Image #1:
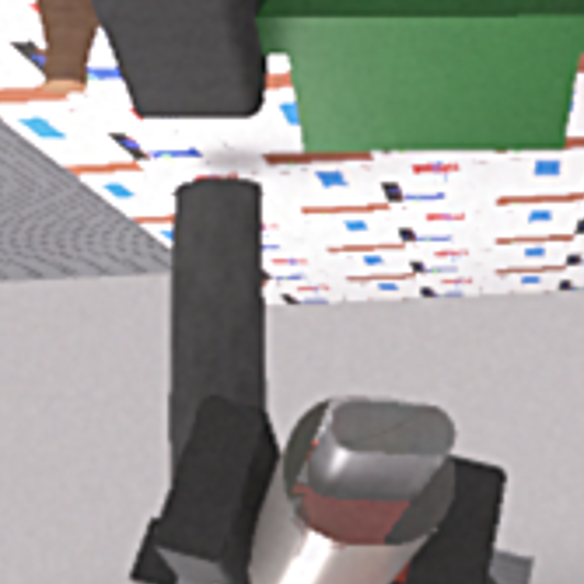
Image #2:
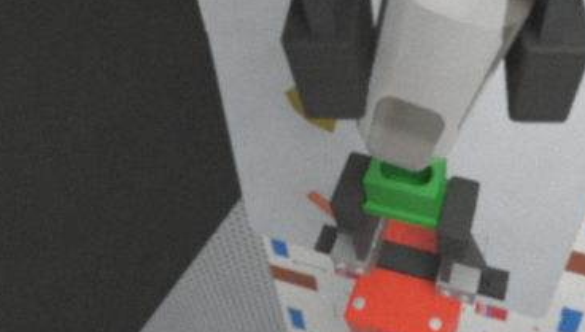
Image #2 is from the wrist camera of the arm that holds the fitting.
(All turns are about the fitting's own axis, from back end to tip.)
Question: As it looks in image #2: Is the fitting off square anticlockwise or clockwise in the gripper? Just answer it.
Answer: clockwise
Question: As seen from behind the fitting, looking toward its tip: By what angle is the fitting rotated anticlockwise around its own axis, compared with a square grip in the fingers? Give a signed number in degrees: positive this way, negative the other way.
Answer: -15.0
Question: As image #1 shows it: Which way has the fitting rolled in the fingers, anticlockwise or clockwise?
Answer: anticlockwise
